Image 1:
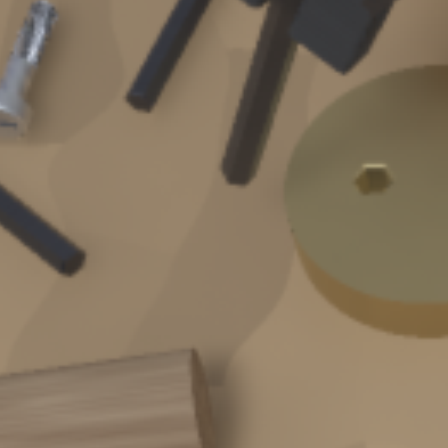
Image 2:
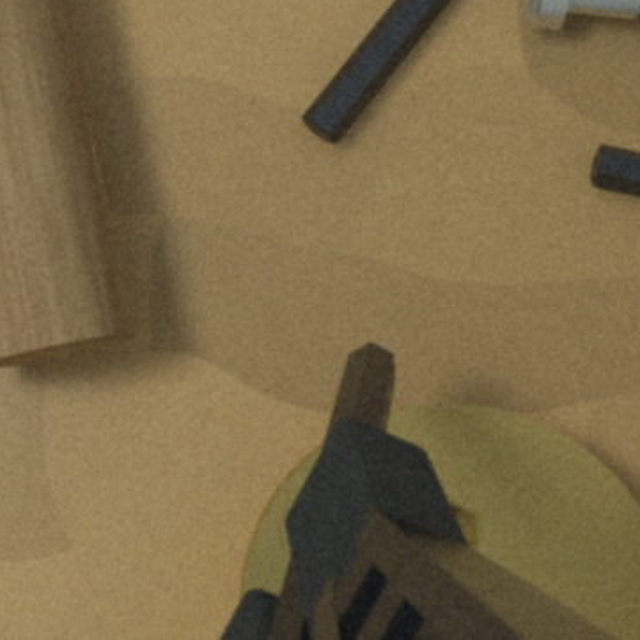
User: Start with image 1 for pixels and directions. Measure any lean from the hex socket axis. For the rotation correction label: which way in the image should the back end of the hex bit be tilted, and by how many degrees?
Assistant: Left, 15°
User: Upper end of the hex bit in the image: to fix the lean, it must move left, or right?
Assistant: left
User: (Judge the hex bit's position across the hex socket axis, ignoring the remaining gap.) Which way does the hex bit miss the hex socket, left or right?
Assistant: left
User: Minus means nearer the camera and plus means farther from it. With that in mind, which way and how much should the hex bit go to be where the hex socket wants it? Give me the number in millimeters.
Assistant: +3.7 mm
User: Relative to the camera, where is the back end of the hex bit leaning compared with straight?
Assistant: Toward the camera
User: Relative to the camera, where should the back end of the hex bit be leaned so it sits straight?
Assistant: Away from the camera
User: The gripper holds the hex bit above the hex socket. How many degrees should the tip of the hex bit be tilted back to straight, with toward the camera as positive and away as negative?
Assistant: +16°
